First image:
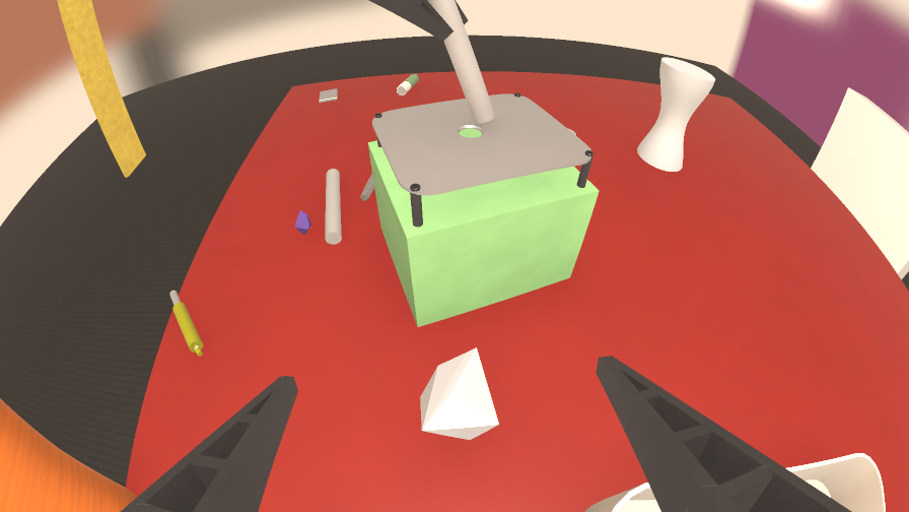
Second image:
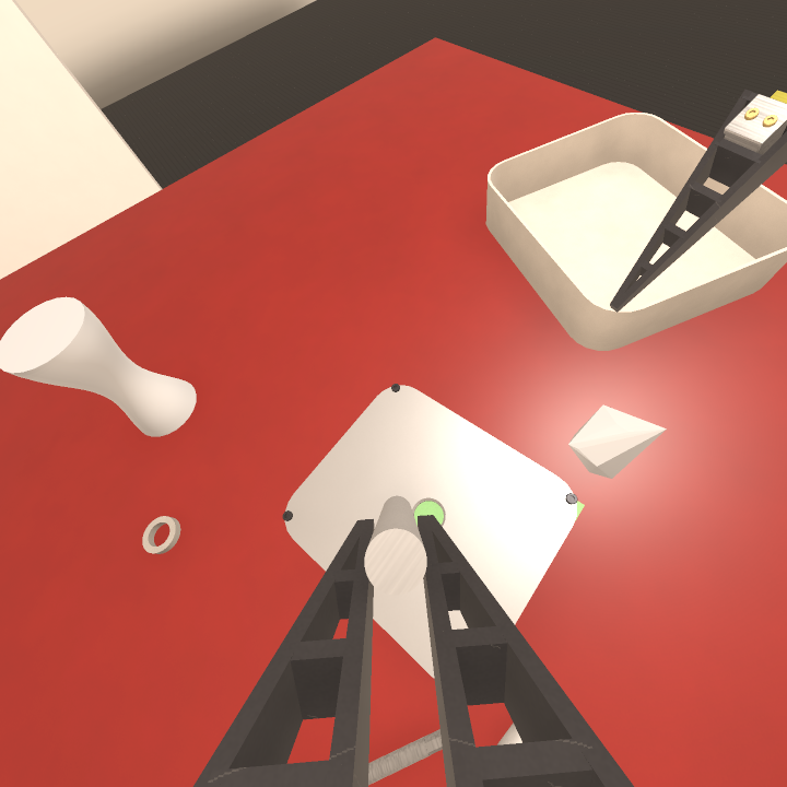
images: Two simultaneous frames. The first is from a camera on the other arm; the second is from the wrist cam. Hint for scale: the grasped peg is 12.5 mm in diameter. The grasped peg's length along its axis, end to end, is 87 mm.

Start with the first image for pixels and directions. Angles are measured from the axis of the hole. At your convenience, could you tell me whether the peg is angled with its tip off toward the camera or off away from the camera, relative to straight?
Away

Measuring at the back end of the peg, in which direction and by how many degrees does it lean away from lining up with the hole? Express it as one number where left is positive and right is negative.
+20°

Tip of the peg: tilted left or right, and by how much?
Right by 20°

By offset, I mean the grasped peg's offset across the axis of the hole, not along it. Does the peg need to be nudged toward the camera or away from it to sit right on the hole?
Toward it

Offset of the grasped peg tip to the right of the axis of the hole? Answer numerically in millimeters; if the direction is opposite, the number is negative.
7

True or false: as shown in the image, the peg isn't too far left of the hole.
True

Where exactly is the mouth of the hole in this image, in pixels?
[470, 131]

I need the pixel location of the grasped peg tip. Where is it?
[484, 117]

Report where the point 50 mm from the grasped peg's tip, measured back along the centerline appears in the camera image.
[455, 38]

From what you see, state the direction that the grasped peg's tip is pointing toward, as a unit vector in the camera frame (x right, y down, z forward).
[0.33, 0.64, 0.69]

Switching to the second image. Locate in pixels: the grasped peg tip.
[397, 510]

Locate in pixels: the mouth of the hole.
[428, 515]

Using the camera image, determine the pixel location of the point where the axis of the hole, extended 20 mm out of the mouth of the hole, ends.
[422, 506]

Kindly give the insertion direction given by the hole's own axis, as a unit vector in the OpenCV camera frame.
[0.16, 0.45, 0.88]

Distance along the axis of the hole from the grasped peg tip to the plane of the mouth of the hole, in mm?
4 mm

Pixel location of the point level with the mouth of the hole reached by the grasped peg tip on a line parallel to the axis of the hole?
[398, 512]

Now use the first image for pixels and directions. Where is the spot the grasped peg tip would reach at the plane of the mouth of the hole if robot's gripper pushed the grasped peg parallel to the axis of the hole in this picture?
[484, 123]
